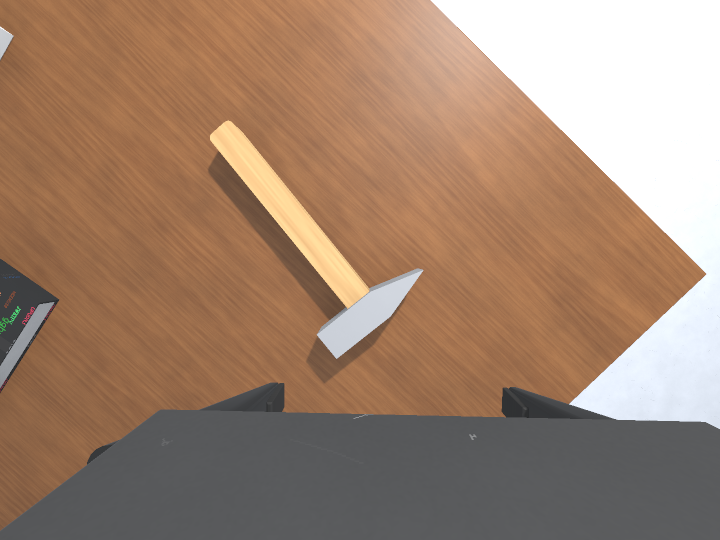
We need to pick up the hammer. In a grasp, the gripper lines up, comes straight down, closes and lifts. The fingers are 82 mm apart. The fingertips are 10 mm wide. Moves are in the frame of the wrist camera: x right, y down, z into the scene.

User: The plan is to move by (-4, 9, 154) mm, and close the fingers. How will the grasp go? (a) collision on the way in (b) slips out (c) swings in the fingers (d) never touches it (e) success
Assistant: a

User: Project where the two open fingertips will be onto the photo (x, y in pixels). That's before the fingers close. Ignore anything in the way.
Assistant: (324, 331) and (413, 332)

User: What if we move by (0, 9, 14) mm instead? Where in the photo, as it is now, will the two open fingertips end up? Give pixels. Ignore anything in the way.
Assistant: (293, 402) and (485, 406)

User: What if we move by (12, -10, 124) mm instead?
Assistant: (339, 316) and (440, 317)
